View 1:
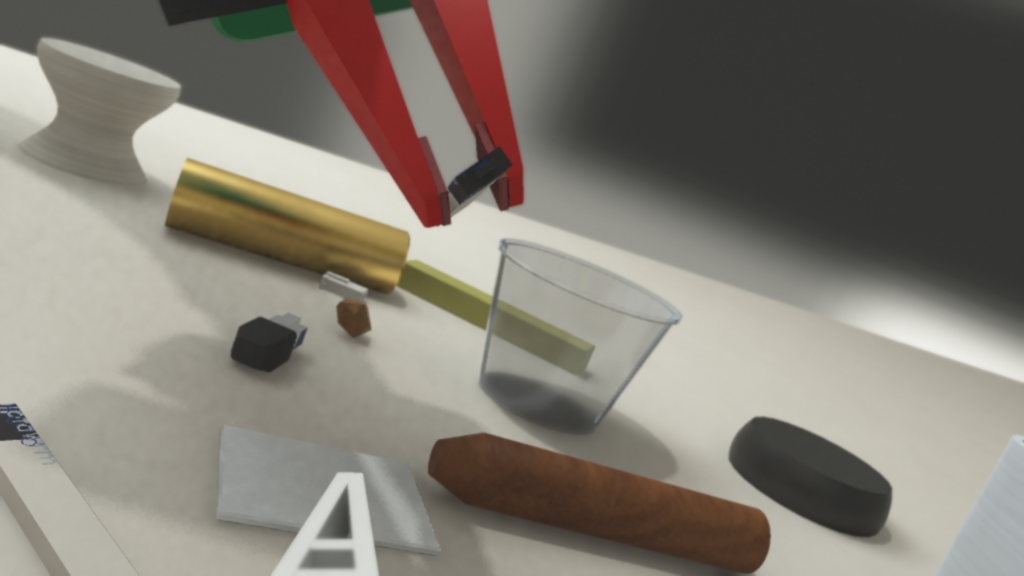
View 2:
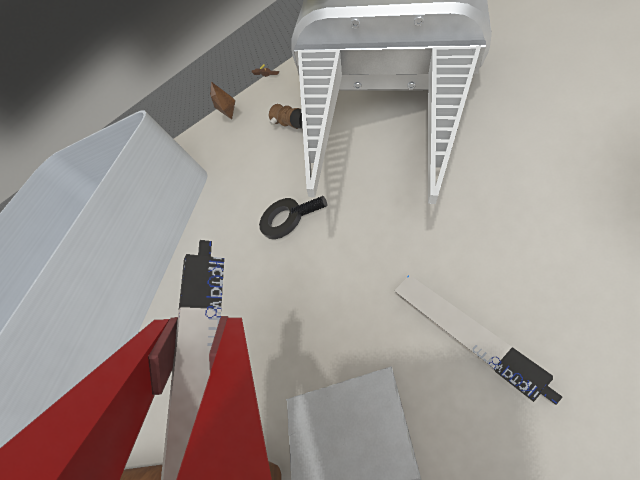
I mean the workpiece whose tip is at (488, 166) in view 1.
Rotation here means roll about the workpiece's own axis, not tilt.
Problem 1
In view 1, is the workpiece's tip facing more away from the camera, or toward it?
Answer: toward
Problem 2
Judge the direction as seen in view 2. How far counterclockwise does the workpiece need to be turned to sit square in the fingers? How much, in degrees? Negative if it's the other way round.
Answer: 20.8
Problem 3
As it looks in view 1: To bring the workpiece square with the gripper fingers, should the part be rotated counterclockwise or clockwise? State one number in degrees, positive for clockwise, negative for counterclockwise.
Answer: 20.8
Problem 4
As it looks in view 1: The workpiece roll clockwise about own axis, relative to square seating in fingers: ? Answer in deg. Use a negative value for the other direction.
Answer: -20.8
